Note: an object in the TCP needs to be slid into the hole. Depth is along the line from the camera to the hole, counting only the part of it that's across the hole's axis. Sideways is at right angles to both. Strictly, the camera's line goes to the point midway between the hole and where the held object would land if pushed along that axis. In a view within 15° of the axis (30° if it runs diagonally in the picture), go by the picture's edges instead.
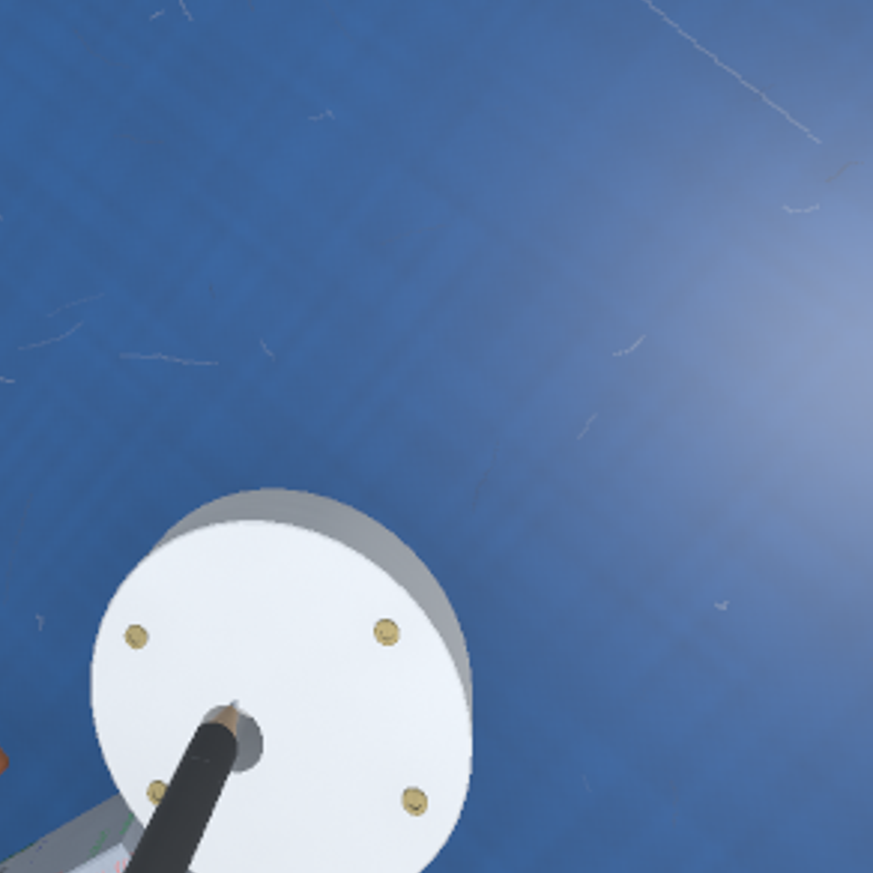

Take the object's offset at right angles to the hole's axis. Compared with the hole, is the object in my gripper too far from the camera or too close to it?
It's too close to the camera.
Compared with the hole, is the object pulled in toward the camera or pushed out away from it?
Pulled in
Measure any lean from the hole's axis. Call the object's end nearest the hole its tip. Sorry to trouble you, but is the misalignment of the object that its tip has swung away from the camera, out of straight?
No
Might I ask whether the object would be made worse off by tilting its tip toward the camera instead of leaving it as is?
Yes
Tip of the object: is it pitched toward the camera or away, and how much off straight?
Toward, 6°
